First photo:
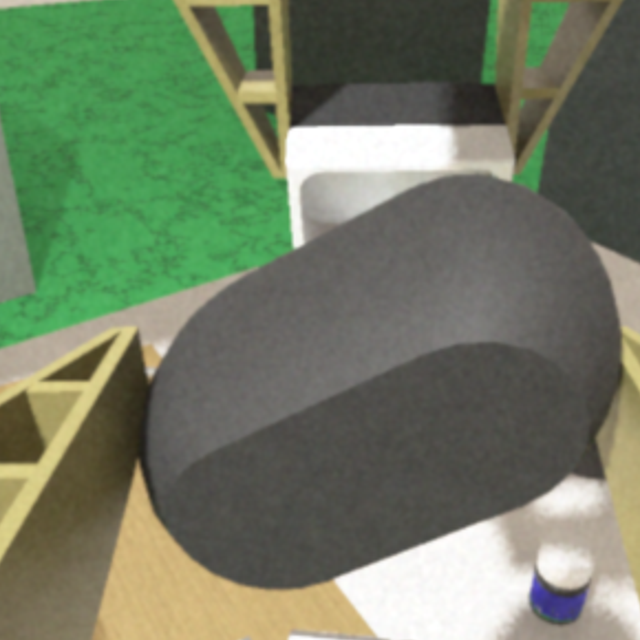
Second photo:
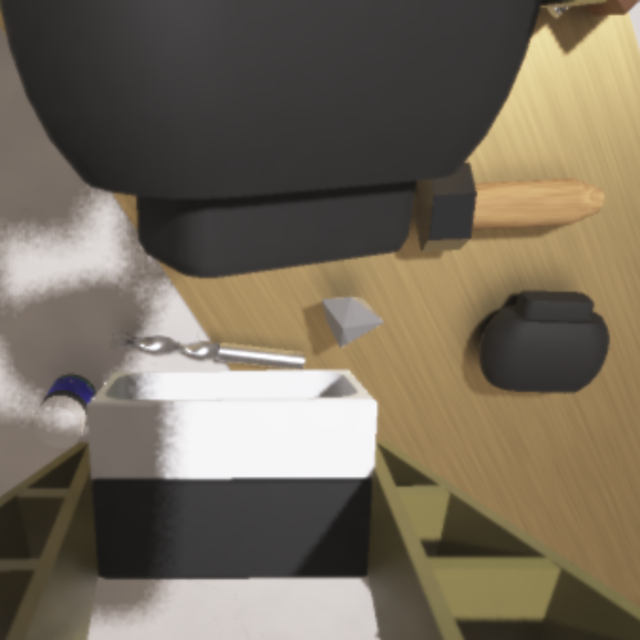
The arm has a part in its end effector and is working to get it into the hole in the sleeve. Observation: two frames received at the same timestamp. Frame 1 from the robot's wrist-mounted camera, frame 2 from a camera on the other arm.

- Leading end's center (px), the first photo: [369, 264]
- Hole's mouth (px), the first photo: [399, 213]
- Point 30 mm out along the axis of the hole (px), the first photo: [412, 351]
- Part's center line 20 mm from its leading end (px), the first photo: [369, 344]
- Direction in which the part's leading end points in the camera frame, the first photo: [-0.01, -0.58, 0.82]
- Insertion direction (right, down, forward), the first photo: [-0.04, -0.74, 0.67]
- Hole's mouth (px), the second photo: [230, 384]
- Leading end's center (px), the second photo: [274, 249]
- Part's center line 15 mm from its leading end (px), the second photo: [282, 109]
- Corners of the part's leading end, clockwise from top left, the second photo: [136, 249], [335, 225], [411, 250], [194, 281]
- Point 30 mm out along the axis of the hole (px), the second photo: [228, 139]
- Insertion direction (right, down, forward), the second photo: [0.02, 0.95, 0.30]
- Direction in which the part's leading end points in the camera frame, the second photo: [-0.01, 0.87, 0.50]
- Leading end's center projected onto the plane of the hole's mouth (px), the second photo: [273, 391]
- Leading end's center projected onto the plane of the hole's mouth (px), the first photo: [366, 191]

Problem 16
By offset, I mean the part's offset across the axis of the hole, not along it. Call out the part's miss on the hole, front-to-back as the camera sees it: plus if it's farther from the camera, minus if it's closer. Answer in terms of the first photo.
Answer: -5.0 mm

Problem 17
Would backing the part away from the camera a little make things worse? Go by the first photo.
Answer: No

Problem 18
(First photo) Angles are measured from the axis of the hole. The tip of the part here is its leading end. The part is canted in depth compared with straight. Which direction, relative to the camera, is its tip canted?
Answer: Away from the camera

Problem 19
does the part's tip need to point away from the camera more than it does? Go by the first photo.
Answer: no

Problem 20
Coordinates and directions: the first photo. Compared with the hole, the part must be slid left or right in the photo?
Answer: Right

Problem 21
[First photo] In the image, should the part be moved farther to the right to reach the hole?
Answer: Yes

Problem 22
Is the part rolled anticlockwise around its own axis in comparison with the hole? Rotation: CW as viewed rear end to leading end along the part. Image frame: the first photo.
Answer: Yes

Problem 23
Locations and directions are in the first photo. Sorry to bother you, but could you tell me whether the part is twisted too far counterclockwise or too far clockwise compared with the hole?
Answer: Counterclockwise

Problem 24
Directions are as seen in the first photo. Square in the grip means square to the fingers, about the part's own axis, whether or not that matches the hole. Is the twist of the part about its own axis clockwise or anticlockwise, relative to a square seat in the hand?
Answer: Anticlockwise

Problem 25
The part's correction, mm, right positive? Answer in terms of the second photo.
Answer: -5.5 mm

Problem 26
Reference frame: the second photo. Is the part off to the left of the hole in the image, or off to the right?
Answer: It's off to the right.
